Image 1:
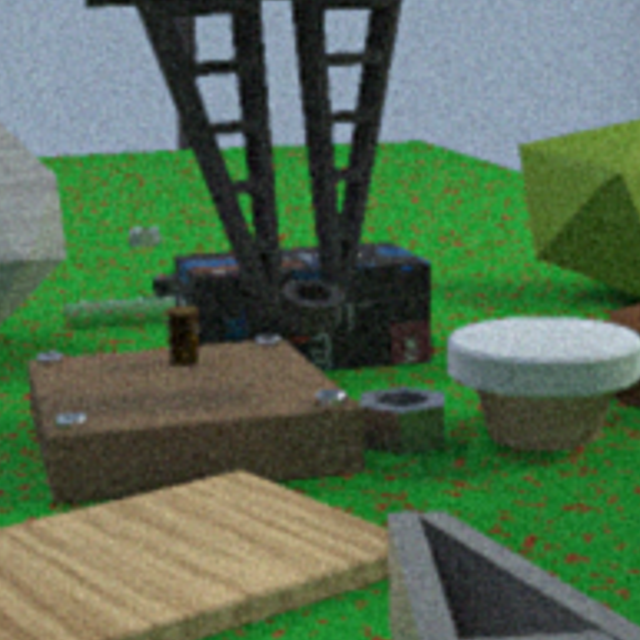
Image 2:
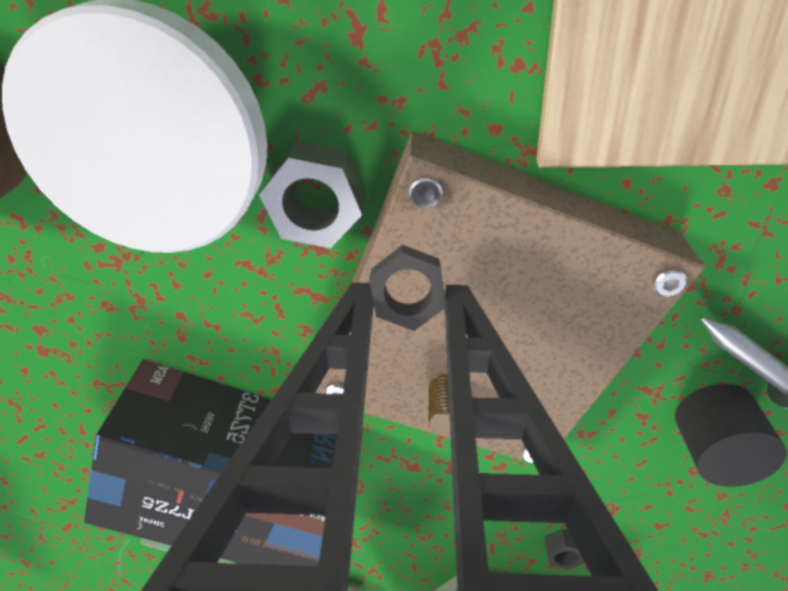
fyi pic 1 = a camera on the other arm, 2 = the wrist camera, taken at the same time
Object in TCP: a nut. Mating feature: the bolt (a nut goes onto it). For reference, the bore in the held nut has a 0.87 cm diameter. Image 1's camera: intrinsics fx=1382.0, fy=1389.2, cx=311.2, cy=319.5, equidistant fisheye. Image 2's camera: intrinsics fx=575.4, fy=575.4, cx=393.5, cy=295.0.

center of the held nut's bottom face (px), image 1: (308, 320)
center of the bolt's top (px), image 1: (181, 309)
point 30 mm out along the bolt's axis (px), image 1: (176, 185)
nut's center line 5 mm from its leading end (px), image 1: (311, 300)
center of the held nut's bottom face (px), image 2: (408, 281)
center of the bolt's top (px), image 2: (445, 425)
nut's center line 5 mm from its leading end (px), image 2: (408, 289)
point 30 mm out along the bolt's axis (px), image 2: (447, 545)
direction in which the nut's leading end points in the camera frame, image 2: [0.03, -0.31, 0.95]
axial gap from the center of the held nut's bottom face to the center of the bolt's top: 2.2 mm
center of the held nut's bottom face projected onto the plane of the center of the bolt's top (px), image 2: (408, 275)
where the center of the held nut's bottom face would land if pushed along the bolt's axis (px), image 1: (309, 330)
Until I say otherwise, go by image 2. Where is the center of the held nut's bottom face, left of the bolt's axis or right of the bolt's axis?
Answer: left
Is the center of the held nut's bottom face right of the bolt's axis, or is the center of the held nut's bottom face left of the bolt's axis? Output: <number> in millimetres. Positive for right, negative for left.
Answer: -7.9
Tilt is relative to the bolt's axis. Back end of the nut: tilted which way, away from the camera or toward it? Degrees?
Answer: Toward the camera, 17°
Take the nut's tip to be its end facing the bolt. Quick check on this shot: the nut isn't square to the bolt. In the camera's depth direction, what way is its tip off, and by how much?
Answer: Away from the camera, 17°
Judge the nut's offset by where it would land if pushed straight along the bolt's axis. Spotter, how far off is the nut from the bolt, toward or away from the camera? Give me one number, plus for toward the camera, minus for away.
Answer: +41.2 mm
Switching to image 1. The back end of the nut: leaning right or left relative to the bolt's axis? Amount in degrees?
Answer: right, 8 degrees
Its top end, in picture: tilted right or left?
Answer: right
